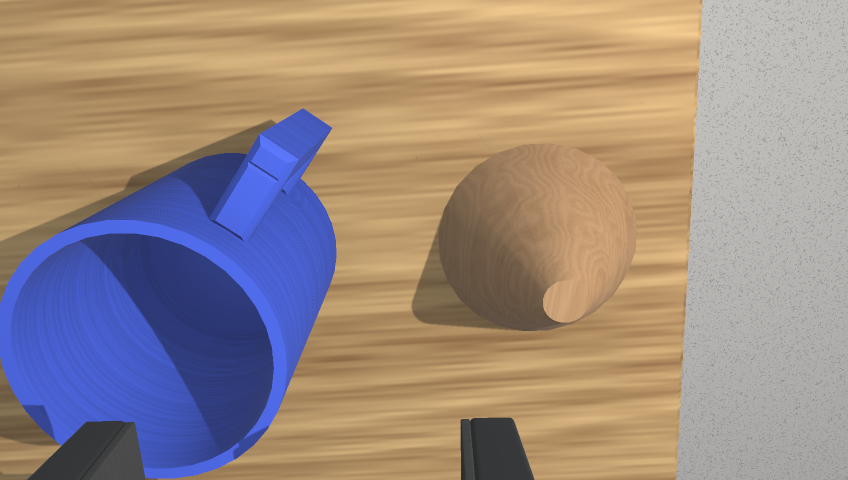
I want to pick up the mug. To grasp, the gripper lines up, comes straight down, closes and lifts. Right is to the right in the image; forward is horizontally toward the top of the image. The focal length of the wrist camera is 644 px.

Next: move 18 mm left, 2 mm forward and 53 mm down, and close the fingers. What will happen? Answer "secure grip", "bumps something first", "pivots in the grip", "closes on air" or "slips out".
secure grip
